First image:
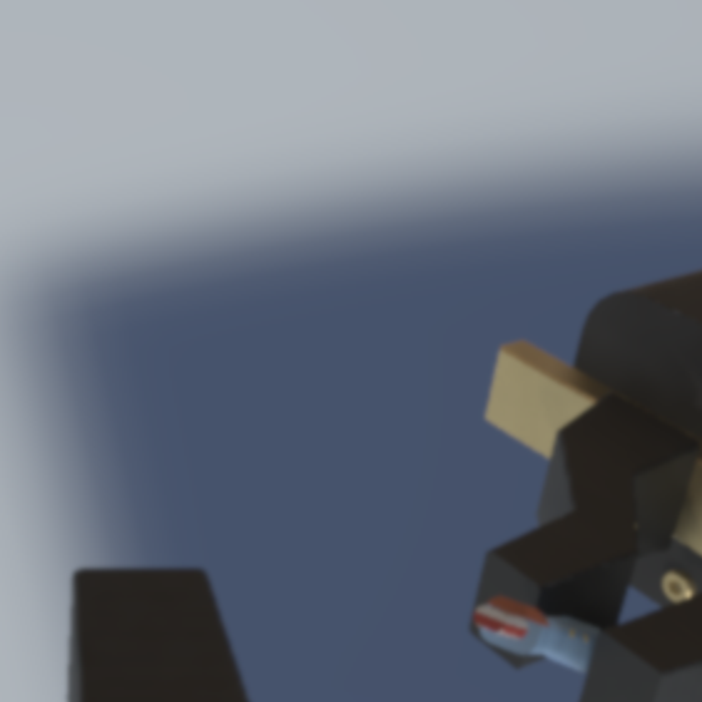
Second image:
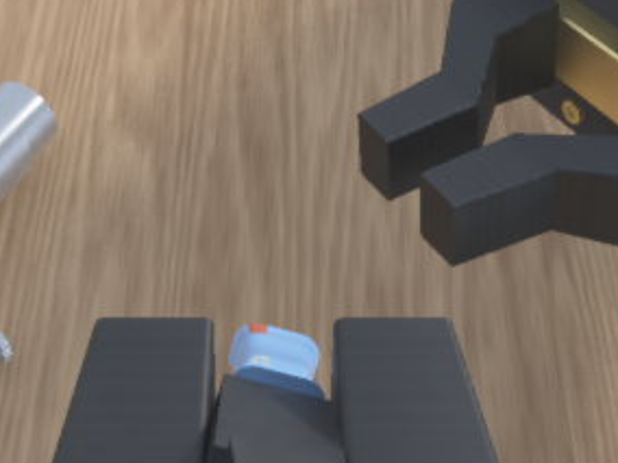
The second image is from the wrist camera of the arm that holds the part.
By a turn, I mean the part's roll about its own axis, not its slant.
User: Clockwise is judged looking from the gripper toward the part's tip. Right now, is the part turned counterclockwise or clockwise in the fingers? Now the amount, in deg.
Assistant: clockwise, 15 degrees
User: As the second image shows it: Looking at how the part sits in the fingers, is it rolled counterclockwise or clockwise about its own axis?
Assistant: clockwise
